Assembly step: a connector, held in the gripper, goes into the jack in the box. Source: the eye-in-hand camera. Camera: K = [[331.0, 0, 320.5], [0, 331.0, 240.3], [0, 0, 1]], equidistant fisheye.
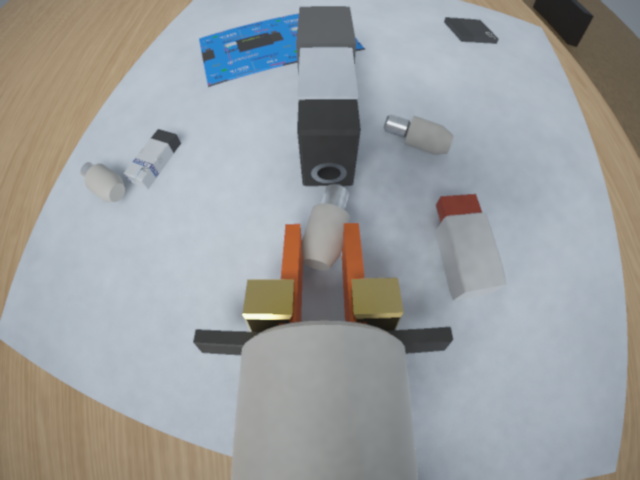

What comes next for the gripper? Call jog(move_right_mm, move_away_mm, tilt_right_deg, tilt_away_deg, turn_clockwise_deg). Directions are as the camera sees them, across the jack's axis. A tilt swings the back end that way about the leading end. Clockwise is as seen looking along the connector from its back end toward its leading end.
jog(-4.0, -1.9, 15, 1, 0)
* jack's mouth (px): (329, 173)
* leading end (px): (338, 188)
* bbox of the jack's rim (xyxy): [317, 166, 340, 180]
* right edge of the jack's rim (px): (341, 173)
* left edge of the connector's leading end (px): (330, 187)
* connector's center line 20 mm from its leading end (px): (327, 225)
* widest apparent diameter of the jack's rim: 24 px
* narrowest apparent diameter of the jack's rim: 14 px
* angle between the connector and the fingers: 22°
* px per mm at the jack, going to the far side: 1.2
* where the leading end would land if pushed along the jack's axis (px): (337, 175)
